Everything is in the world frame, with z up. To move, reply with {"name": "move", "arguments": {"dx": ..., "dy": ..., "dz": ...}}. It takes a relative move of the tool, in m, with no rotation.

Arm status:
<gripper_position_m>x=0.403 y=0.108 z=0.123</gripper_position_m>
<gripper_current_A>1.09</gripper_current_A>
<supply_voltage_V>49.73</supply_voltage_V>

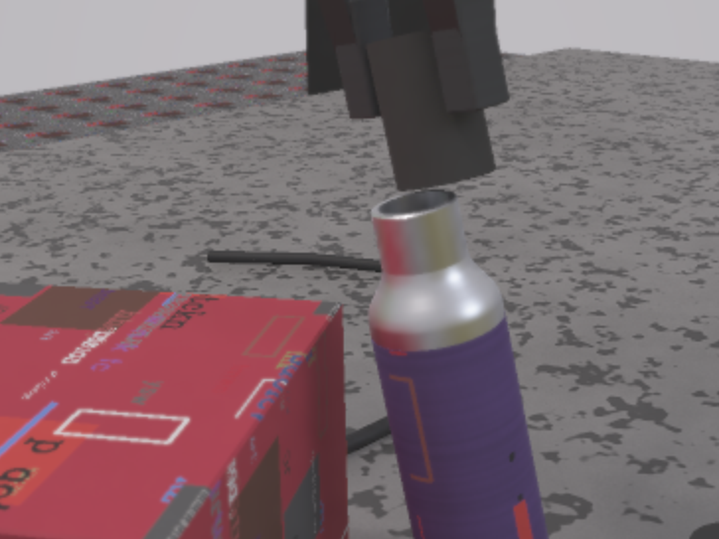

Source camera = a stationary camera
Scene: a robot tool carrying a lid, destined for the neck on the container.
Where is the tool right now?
x=0.403 y=0.108 z=0.123
